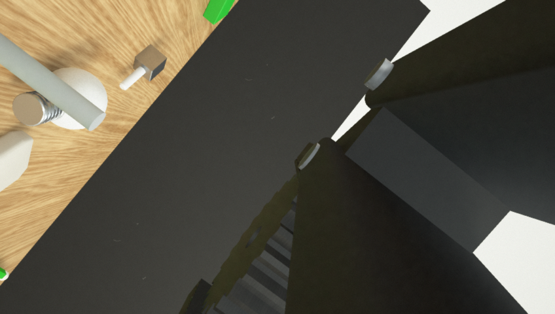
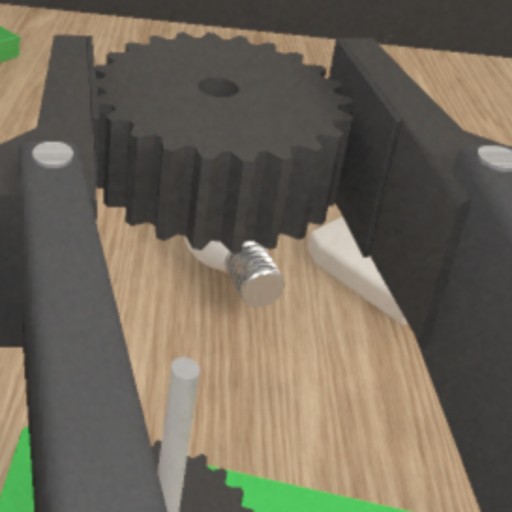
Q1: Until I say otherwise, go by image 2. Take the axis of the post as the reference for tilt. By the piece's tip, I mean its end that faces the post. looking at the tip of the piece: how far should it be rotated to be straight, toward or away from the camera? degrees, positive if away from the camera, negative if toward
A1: -3°
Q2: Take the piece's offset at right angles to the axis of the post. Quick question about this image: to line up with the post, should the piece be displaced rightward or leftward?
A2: It should be displaced rightward.
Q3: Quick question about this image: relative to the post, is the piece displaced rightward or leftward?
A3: It's displaced leftward.
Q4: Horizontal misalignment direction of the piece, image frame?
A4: left
